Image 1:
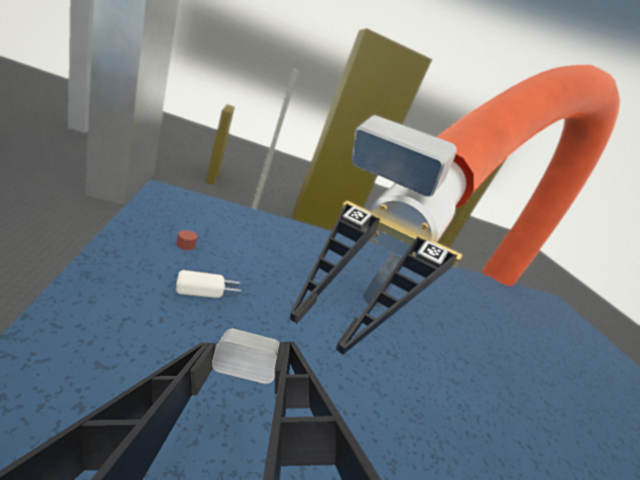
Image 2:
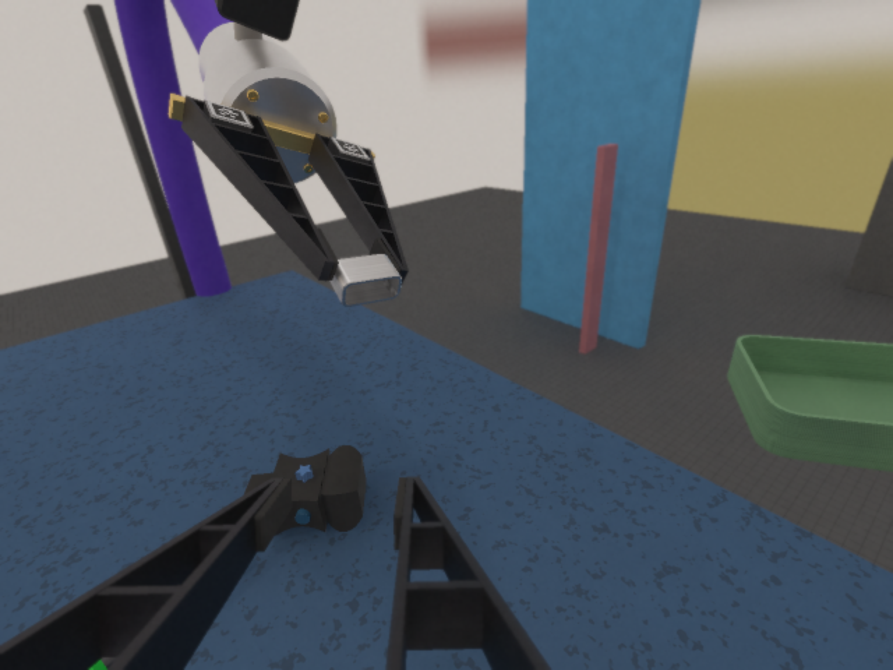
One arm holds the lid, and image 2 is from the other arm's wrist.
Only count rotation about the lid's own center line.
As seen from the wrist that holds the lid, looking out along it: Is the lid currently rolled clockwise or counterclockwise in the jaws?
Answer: clockwise

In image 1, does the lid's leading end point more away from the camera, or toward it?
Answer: away

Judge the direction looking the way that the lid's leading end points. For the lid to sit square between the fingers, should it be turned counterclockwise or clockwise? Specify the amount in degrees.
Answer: counterclockwise, 16°
